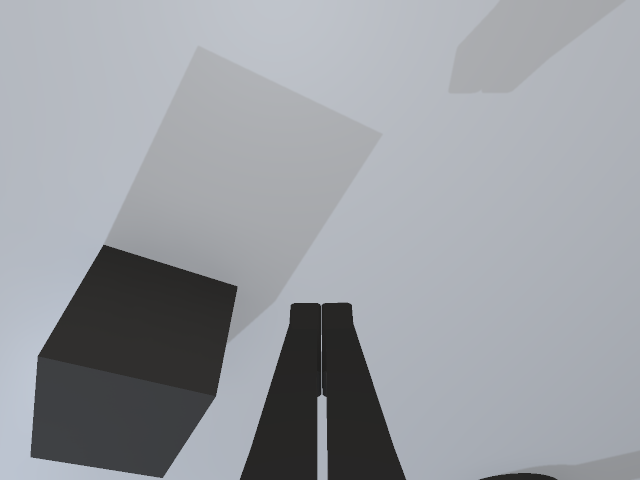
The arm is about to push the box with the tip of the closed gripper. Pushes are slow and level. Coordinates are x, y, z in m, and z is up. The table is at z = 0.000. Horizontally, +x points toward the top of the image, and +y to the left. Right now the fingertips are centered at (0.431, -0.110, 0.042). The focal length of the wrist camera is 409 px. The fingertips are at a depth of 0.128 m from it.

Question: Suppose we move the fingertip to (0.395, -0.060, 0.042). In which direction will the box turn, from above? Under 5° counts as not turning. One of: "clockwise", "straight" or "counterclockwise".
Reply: straight
